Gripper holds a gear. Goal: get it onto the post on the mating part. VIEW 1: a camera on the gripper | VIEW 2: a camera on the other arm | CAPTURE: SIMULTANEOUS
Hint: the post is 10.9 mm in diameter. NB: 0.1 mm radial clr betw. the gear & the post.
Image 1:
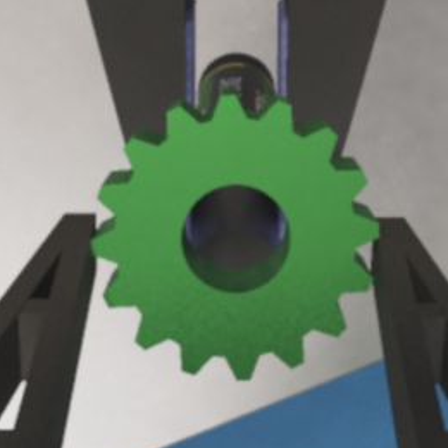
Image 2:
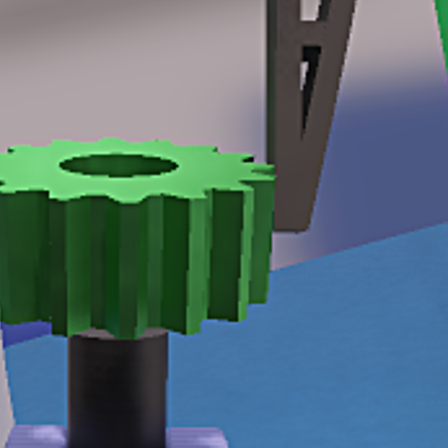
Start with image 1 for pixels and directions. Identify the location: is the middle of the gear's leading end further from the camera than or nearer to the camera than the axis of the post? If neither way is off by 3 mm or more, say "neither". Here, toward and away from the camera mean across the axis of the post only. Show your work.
Image 1: leading end at (235, 220), post at (234, 274)
Image 2: leading end at (117, 283), post at (118, 328)
Let g be the gap along the axis, d the offset away from image 1's camera, and s the offset to the right in image 1
s ≈ 0.1 mm
In image 1 it looks -6.0 mm out along the axis: 0.36 g + 0.93 d = -6.0
In image 2 it looks 4.4 mm out along the axis: 0.98 g + 0.2 d = 4.4
Solving: g = 6.3 mm, d = -8.9 mm
So: nearer
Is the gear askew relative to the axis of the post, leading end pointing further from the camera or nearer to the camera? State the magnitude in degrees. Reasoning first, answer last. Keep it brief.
If it were straight, the gear would be seen about 19° from end-on
It's seen about 9° from end-on
Its tail end leans 19 - 9 = 10° nearer to the camera, so its leading end points further from the camera
So: further, 10°
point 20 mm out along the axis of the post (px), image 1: (233, 346)
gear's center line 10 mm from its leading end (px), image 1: (235, 235)
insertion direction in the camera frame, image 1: [-0.06, -0.22, 0.97]
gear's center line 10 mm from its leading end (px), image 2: (118, 183)
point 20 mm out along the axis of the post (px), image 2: (121, 142)
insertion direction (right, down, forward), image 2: [-0.02, 0.97, 0.25]
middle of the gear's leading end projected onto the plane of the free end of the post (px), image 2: (116, 346)
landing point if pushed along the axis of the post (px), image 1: (235, 202)
